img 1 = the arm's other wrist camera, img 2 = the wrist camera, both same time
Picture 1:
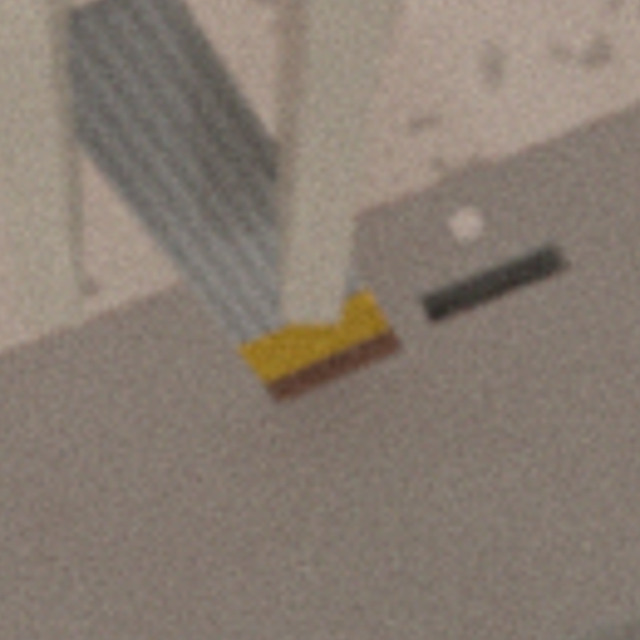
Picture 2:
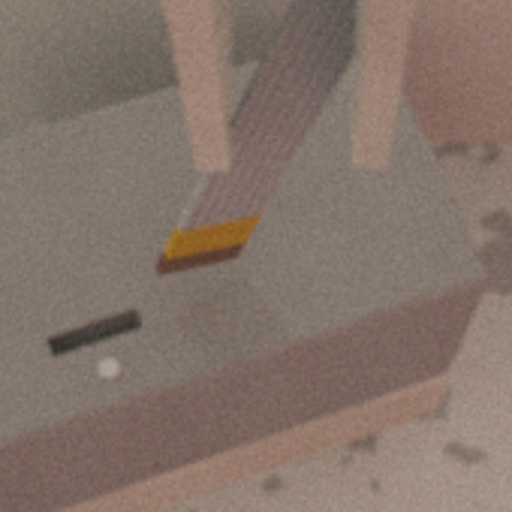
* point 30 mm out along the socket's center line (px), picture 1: (498, 51)
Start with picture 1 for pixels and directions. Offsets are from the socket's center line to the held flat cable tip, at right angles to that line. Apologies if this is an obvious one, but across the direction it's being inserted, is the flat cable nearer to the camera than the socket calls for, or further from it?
nearer
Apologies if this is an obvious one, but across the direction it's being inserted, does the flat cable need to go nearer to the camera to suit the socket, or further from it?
further
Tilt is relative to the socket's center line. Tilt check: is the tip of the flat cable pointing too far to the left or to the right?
right
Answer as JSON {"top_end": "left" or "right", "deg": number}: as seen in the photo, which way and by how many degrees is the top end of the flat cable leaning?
{"top_end": "left", "deg": 11}
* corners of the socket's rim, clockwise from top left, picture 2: (46, 337), (136, 307), (143, 325), (53, 356)
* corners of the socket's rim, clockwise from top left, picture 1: (417, 294), (554, 240), (567, 267), (430, 322)
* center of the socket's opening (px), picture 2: (95, 331)
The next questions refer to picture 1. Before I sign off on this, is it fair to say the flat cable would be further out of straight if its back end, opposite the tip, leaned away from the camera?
No
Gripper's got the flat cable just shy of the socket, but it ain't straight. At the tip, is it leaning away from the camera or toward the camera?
Away
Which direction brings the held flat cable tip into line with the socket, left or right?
right
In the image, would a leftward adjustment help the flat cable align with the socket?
No
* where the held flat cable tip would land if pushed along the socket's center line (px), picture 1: (339, 384)
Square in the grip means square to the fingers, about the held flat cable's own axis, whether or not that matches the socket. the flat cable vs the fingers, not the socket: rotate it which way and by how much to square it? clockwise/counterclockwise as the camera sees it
clockwise, 19°
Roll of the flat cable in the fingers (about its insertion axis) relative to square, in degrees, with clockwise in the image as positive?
-19°
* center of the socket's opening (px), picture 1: (492, 281)
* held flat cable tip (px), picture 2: (196, 262)
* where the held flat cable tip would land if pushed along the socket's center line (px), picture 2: (195, 271)
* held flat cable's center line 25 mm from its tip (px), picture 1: (230, 217)
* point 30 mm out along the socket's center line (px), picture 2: (86, 206)
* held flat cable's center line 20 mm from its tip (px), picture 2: (246, 171)
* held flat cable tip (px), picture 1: (338, 370)
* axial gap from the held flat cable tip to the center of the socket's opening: 2.3 mm
